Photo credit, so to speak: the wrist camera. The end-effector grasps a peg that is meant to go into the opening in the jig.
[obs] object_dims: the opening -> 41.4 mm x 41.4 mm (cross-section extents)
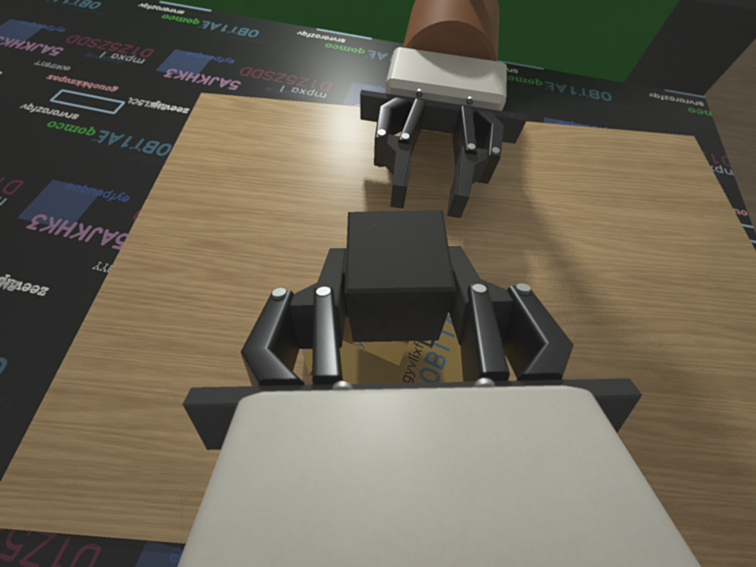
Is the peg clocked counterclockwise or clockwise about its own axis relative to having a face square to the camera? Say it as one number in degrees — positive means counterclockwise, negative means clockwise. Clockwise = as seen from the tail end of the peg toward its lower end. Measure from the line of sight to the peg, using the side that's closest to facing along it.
6
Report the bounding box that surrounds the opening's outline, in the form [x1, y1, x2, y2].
[327, 272, 426, 365]
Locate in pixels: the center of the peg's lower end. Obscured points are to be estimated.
(393,305)
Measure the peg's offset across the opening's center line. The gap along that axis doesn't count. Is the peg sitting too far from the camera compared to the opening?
No
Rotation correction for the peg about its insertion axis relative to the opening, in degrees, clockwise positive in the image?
+25
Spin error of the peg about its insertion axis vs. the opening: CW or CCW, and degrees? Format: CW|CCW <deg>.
CCW 25
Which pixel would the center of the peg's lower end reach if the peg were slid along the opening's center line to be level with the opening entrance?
(390,320)
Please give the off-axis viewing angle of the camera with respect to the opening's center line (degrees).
23
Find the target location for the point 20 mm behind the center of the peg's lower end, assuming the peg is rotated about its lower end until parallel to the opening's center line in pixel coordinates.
(397,286)
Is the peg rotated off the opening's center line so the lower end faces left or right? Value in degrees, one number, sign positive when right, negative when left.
4
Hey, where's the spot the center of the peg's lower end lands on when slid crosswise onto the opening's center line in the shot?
(380,300)
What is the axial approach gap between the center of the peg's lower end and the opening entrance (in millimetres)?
19.8
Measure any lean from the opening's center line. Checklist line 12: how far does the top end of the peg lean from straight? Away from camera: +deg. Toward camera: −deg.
4°
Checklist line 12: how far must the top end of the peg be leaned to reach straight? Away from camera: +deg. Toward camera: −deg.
-4°
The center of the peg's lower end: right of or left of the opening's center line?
right
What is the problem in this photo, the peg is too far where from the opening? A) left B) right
B
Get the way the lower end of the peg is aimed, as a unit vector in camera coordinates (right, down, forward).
[0.01, 0.54, 0.84]
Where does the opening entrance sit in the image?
(378,316)
